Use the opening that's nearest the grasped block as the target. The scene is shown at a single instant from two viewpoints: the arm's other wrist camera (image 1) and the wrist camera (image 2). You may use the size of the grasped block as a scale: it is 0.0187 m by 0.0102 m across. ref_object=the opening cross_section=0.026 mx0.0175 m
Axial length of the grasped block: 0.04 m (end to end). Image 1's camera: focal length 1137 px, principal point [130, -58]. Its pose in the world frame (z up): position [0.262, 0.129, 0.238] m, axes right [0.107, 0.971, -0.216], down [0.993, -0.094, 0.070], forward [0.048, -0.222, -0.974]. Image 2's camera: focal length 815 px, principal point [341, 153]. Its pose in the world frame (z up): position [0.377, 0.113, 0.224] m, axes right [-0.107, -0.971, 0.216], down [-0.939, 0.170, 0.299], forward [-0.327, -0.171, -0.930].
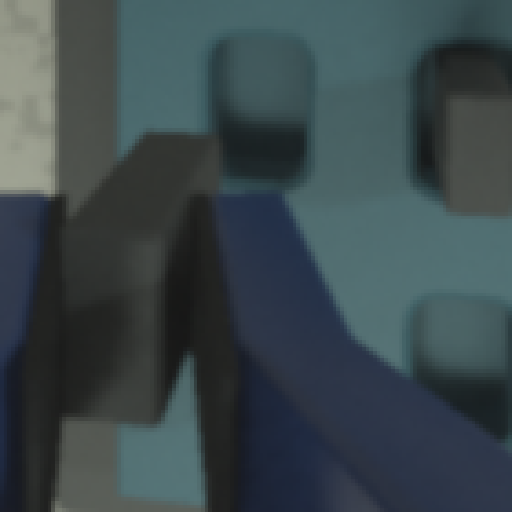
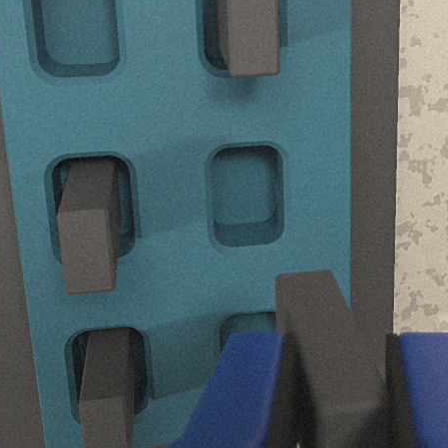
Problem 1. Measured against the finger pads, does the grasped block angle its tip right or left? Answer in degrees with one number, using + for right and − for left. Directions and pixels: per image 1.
12

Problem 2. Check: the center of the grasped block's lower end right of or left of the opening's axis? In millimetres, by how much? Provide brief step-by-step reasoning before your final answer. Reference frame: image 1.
Tip at [181, 202], opening at [256, 111]
Gap along the axis ≈ 58.5 mm
Pushed straight in, it lands at [238, 106]
Its miss has a component of 18.2 px left
Scale that way ≈ 5.63 px/mm
Offset = 18.2 / 5.63 = 3.2 mm
Answer: 3.2 mm left

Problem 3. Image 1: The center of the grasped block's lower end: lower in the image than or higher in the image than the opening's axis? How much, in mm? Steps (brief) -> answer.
Tip at [181, 202], opening at [256, 111]
Gap along the axis ≈ 58.5 mm
Pushed straight in, it lands at [238, 106]
Its miss has a component of 3.8 px up in the image
Scale that way ≈ 5.55 px/mm
Offset = 3.8 / 5.55 = 0.7 mm
Answer: 0.7 mm higher

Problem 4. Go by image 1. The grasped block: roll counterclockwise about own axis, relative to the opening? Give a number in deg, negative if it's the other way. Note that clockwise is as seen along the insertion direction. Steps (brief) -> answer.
Across its tip, its midline runs from [148, 200] to [215, 204]
Matched to the opening, that would run from [148, 200] to [215, 204]
So it's rolled about 0°
Answer: 0
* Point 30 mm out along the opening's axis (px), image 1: [235, 153]
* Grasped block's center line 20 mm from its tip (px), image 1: [151, 255]
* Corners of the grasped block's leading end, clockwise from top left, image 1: [148, 134], [215, 138], [215, 270], [148, 265]
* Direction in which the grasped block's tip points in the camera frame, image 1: [0.21, -0.07, 0.97]
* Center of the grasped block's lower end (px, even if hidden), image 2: [303, 317]
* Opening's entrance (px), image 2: [249, 199]
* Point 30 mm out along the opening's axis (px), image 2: [264, 249]
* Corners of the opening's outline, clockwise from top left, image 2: [209, 150], [283, 145], [285, 245], [215, 251]
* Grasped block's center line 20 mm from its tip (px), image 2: [326, 380]
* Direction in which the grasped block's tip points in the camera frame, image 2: [-0.21, -0.30, 0.93]
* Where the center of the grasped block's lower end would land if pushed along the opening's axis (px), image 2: [262, 200]

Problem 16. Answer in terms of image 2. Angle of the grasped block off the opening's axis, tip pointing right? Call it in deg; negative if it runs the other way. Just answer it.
0
